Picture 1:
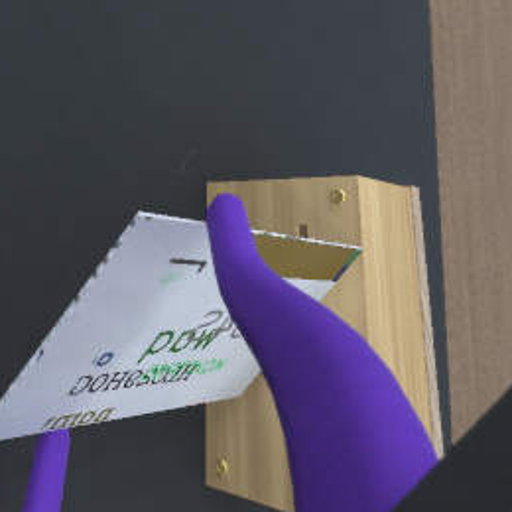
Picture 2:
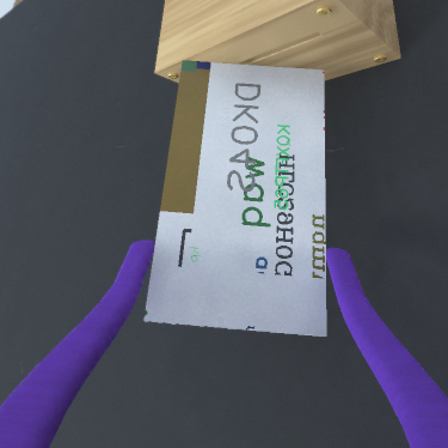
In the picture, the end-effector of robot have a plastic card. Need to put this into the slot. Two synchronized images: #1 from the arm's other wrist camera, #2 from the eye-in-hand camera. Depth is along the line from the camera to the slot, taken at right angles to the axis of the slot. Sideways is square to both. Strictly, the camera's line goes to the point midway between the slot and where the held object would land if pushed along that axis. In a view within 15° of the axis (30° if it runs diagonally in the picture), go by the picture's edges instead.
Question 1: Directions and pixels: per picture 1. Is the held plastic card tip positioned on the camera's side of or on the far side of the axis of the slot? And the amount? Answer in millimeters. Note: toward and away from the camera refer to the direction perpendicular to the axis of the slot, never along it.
1.0 mm to the far side
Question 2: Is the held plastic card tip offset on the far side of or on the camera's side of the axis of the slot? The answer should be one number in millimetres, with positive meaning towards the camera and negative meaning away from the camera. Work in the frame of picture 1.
-1.0
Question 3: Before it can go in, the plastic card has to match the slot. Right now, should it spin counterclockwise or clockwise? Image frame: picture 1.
counterclockwise
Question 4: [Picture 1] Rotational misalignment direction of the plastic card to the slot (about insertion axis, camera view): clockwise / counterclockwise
clockwise
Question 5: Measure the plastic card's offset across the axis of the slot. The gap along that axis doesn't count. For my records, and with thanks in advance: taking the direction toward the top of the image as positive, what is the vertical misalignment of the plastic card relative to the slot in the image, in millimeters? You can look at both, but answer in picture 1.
+3.0 mm
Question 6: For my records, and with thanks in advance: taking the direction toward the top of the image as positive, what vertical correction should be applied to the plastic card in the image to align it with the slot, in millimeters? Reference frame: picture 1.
-3.0 mm
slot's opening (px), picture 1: (306, 335)
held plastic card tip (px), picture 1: (298, 324)
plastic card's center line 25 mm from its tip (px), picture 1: (246, 326)
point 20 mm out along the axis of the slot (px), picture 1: (266, 342)
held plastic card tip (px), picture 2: (253, 65)
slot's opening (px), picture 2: (255, 59)
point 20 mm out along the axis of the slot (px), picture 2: (254, 109)
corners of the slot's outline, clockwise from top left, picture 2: (203, 77), (317, 32), (321, 35), (207, 79)
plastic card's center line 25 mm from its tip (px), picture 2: (248, 128)
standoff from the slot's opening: 1.1 mm
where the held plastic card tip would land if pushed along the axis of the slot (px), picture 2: (253, 62)
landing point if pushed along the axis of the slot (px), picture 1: (300, 324)
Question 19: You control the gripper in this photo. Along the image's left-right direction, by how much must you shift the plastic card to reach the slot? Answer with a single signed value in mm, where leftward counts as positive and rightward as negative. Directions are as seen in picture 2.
-0.9 mm
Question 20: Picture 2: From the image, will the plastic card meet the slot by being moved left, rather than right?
No
